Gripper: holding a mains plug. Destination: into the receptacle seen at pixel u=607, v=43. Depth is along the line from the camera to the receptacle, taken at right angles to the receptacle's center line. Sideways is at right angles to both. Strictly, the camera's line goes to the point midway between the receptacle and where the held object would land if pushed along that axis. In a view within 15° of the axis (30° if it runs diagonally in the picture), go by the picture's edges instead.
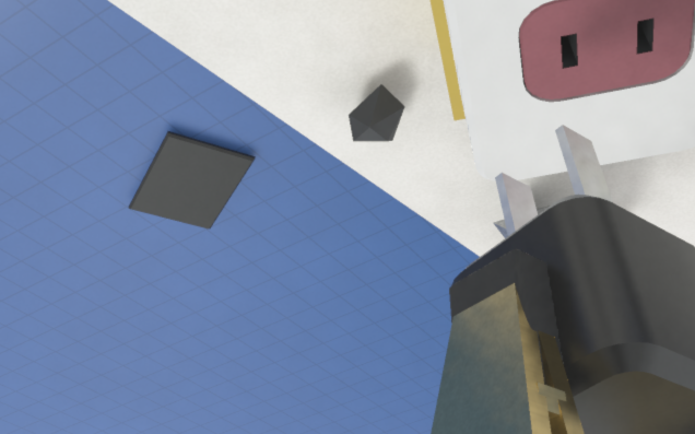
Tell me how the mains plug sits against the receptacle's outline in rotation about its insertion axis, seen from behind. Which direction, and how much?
Counterclockwise, 40 degrees

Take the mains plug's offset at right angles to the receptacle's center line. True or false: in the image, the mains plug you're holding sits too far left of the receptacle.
True

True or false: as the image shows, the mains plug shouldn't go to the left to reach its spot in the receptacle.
True

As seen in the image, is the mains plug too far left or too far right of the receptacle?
Too far left
